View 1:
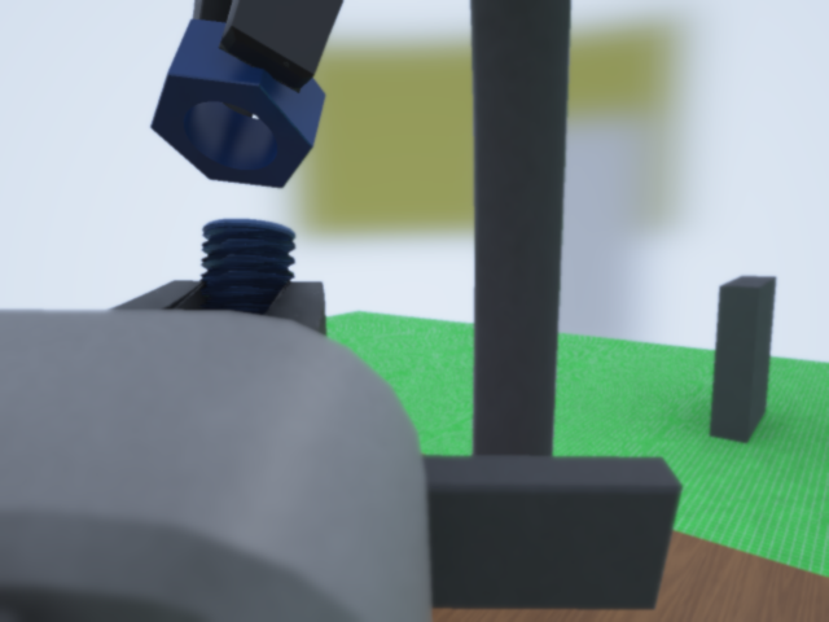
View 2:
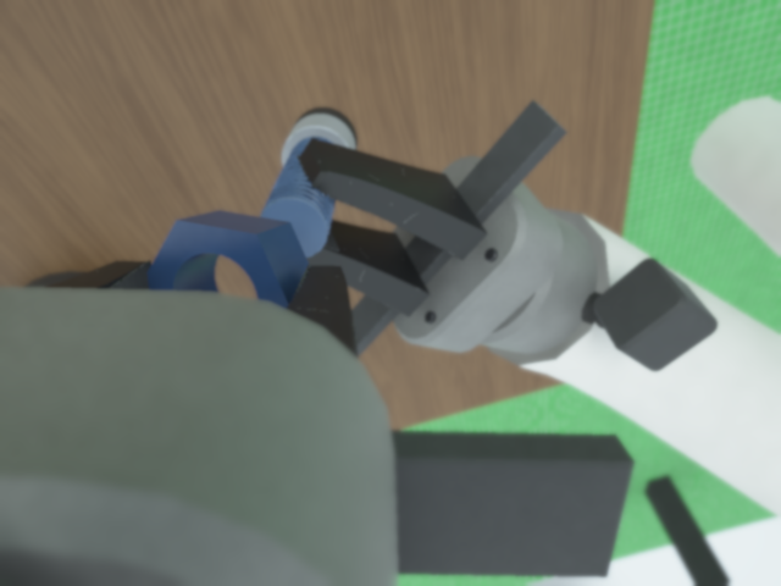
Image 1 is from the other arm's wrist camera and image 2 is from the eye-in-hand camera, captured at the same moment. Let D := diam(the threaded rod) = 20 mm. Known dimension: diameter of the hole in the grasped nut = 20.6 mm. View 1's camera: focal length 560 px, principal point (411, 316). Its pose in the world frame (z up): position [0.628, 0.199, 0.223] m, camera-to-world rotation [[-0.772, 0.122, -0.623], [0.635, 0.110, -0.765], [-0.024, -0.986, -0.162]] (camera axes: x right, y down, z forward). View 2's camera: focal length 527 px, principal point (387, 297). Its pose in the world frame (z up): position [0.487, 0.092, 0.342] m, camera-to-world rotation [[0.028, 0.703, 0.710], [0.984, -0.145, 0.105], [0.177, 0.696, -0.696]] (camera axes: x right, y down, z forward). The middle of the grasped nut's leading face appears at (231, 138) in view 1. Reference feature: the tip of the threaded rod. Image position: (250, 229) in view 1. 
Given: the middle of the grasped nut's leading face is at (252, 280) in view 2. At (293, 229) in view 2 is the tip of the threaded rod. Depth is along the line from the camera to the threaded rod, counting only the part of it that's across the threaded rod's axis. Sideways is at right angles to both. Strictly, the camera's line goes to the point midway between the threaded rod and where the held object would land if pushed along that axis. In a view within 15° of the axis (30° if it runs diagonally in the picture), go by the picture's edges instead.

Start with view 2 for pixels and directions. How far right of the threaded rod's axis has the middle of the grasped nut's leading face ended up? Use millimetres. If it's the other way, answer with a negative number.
-5.0

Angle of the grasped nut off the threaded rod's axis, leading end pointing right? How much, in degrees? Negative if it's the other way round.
19

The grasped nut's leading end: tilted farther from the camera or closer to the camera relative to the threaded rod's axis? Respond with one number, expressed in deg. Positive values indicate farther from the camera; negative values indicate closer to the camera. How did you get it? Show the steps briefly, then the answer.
Leading end at (252, 280)
10 mm back along its center line: (231, 290)
If it were straight, that would be at (242, 303)
The difference has a component of 5.8 px closer to the camera
At about 3.46 px/mm, that's 5.8 / 3.46 = 1.7 mm
Its tail end leans asin(1.7 / 10) = 10° that way, so its leading end points farther from the camera
Answer: 10

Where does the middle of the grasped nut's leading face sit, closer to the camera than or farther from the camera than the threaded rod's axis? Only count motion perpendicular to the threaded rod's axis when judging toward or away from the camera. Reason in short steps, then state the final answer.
View 2: leading end at (252, 280), threaded rod at (293, 229)
View 1: leading end at (231, 138), threaded rod at (250, 229)
Let g be the gap along the axis, d the offset away from view 2's camera, and s the offset to the right in view 2
s ≈ -5.0 mm
In view 2 it looks 15.1 mm out along the axis: 0.48 g + 0.87 d + 0.03 s = 15.1
In view 1 it looks 20.0 mm out along the axis: 0.97 g - 0.02 d + 0.24 s = 20.0
Solving: g = 22.0 mm, d = 5.4 mm
Answer: Farther
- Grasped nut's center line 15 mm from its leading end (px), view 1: (246, 91)
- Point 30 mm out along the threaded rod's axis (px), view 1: (255, 95)
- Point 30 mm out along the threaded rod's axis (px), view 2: (272, 289)
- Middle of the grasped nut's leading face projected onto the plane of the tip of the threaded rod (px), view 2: (270, 238)
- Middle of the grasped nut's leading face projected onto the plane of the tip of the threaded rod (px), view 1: (227, 234)

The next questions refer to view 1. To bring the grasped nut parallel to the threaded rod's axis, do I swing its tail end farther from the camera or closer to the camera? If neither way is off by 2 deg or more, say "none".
Closer
